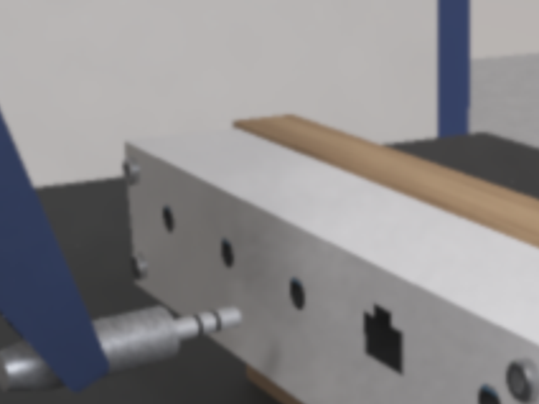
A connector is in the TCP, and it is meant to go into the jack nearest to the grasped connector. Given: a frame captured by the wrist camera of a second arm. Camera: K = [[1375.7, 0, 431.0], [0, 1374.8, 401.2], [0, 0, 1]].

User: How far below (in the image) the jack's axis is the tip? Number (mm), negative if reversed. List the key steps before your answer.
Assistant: Tip at (237, 315), jack at (297, 293)
Gap along the axis ≈ 11.5 mm
Pushed straight in, it lands at (298, 304)
Its miss has a component of 11.3 px toward the bottom of the picture
Scale that way ≈ 5.79 px/mm
Offset = 11.3 / 5.79 = 2.0 mm
Answer: 2.0

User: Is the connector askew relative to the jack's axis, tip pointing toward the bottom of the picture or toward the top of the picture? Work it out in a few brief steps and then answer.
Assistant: Tip at (237, 315)
30 mm back along its center line: (74, 354)
If it were straight, that would be at (63, 347)
The difference has a component of 8.4 px toward the bottom of the picture
At about 6.36 px/mm, that's 8.4 / 6.36 = 1.3 mm
Its tail end leans asin(1.3 / 30) = 2° that way, so its tip points toward the top of the picture
Answer: up

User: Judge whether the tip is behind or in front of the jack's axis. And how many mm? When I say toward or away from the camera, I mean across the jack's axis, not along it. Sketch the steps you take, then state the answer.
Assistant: Tip at (237, 315), jack at (297, 293)
Gap along the axis ≈ 11.5 mm
Pushed straight in, it lands at (298, 304)
Its miss has a component of 1.3 px away from the viewer
Scale that way ≈ 2.39 px/mm
Offset = 1.3 / 2.39 = 0.5 mm
Answer: 0.5 mm behind

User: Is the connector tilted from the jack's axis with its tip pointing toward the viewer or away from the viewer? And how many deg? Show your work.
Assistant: If it were straight, the connector would be seen about 68° from end-on
It's seen about 60° from end-on
Its tail end leans 68 - 60 = 8° toward the viewer, so its tip points away from the viewer
Answer: 8° away
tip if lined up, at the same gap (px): (236, 304)
